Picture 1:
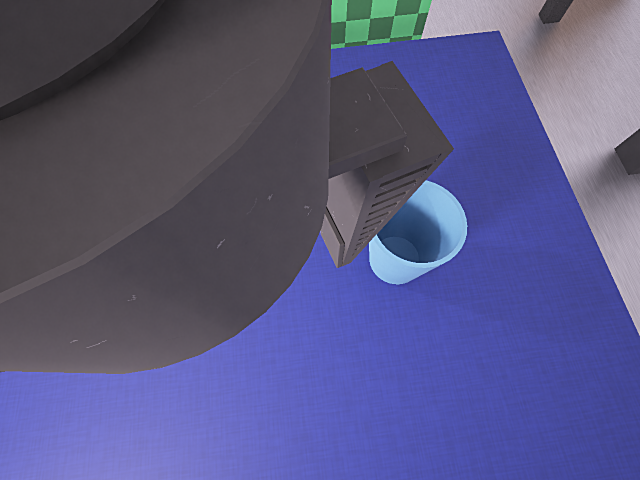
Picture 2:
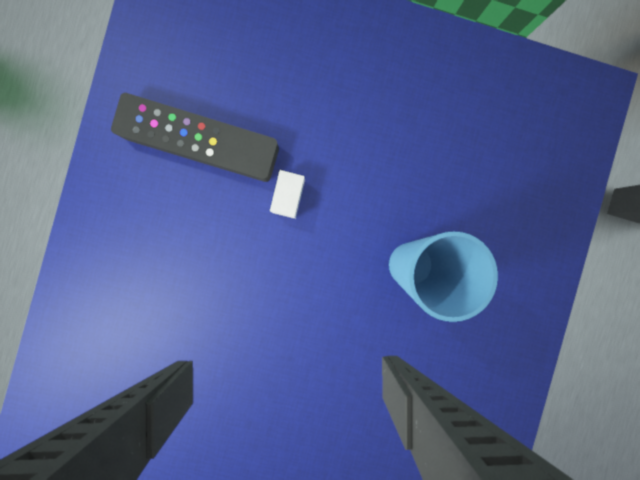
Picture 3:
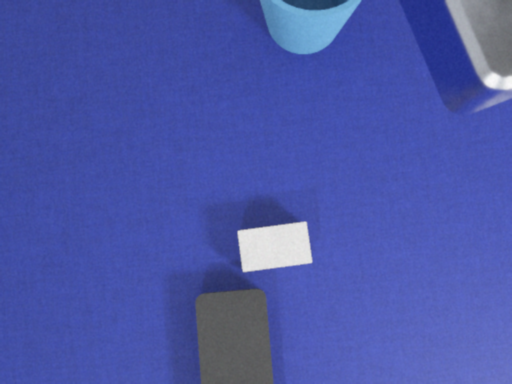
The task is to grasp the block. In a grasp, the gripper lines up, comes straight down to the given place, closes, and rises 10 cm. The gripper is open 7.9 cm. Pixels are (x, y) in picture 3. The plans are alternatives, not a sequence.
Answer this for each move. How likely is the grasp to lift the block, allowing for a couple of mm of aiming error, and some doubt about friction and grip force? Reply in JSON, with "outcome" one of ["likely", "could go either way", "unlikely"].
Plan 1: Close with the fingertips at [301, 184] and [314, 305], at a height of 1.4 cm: {"outcome": "likely"}
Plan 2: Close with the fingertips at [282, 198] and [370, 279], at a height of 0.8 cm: {"outcome": "unlikely"}
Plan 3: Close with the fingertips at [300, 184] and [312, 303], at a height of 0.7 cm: {"outcome": "likely"}
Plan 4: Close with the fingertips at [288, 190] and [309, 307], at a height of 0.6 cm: {"outcome": "likely"}
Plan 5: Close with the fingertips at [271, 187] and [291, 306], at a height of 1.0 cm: {"outcome": "likely"}
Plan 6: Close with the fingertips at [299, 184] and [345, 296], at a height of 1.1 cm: {"outcome": "unlikely"}
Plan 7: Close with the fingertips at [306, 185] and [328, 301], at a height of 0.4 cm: {"outcome": "could go either way"}
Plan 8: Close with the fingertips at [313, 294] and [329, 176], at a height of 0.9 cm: {"outcome": "unlikely"}
